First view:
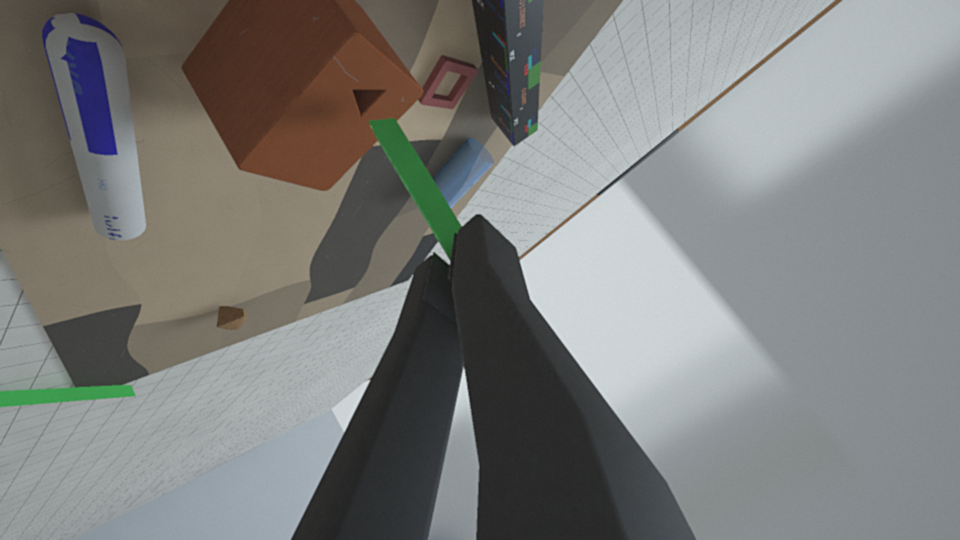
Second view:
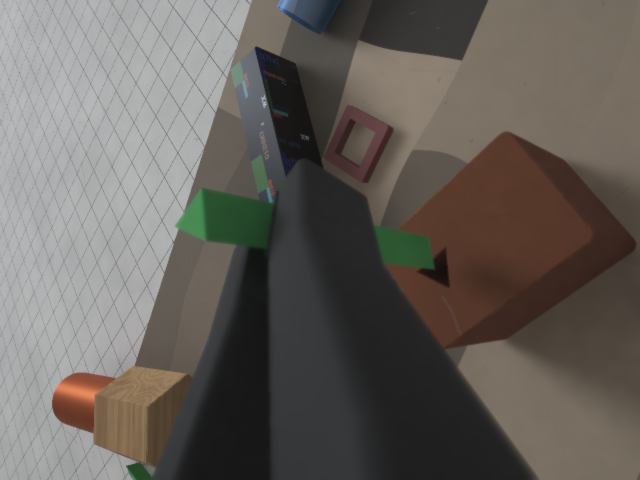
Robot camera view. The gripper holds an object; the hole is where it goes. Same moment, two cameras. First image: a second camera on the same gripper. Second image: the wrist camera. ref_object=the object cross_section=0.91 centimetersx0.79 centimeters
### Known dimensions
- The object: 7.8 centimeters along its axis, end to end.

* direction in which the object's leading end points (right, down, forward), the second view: [0.63, 0.10, 0.77]
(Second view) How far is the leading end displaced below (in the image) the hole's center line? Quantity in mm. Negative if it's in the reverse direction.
-3.8
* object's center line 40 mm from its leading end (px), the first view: [444, 231]
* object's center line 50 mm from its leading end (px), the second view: [303, 236]
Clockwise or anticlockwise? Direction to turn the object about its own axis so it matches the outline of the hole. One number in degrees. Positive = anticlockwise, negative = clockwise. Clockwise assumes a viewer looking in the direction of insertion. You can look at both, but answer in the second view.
-6
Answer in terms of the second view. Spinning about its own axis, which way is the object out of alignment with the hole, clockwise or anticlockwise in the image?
It's out anticlockwise.
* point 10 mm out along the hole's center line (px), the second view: [418, 268]
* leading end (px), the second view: [423, 255]
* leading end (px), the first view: [379, 125]
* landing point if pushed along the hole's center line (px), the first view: [367, 108]
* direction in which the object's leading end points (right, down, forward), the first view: [-0.51, -0.84, 0.19]
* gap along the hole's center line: 7.4 mm
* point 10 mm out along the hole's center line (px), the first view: [383, 123]
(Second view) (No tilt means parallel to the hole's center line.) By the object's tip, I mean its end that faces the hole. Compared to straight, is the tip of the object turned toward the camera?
No
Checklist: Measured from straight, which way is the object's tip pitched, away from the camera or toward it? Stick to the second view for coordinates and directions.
The tip is pitched 2° away from the camera.
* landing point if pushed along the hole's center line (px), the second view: [437, 256]
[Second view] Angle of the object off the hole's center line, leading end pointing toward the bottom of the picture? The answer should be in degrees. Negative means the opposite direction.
+2
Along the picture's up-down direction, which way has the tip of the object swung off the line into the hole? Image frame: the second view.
Downward
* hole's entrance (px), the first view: [366, 99]
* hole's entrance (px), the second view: [437, 269]
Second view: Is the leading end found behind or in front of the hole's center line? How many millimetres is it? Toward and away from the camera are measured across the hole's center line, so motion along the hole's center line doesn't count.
behind, 0.3 mm
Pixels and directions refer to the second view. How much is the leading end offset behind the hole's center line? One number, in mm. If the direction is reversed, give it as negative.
+0.3
